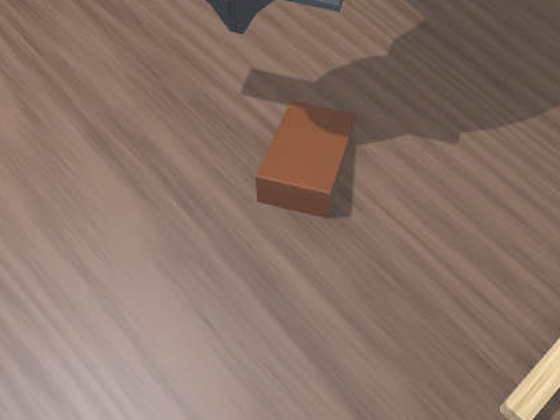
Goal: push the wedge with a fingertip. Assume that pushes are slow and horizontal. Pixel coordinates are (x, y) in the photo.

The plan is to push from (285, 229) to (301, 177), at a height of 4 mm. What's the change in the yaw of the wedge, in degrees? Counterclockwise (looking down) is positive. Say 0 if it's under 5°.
0
